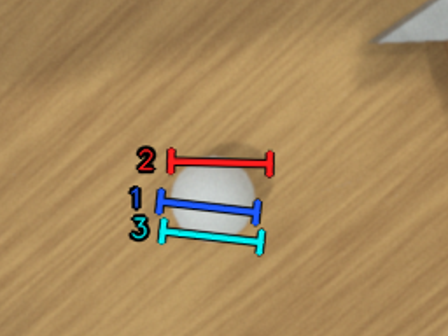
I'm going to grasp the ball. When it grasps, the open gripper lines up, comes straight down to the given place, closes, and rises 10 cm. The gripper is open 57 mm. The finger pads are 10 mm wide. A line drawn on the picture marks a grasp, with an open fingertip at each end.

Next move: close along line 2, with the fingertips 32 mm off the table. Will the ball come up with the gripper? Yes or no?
No
